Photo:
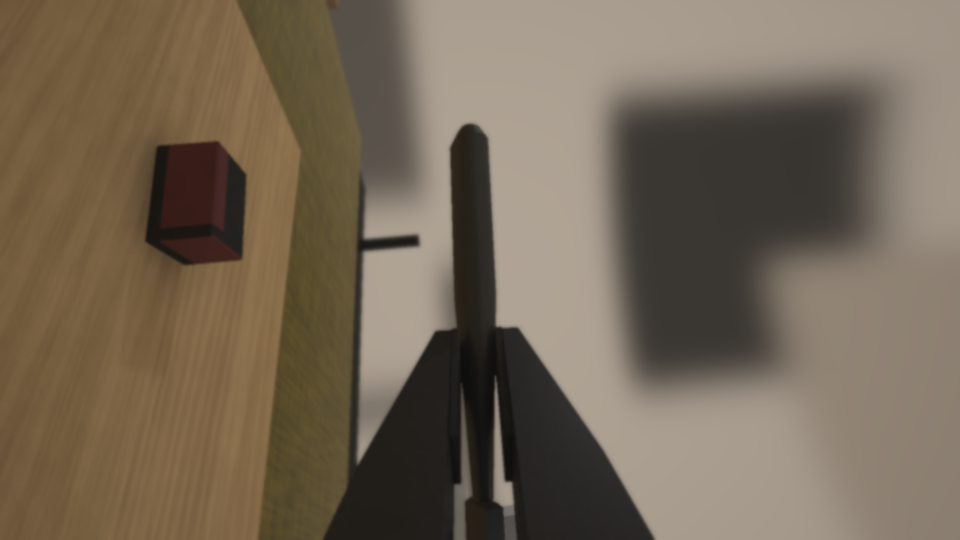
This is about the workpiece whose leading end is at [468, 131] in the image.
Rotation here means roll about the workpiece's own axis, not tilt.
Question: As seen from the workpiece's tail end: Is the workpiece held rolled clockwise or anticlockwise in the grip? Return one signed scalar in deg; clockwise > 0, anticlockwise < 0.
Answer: 26
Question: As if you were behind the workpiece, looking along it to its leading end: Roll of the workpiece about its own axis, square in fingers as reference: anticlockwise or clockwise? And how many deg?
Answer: 26° clockwise
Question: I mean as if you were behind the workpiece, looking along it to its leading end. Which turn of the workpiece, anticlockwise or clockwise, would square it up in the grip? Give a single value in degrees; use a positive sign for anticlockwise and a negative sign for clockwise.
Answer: 26
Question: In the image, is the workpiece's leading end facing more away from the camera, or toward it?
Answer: away
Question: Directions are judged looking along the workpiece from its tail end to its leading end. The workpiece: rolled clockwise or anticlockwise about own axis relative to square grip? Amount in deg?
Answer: 26° clockwise
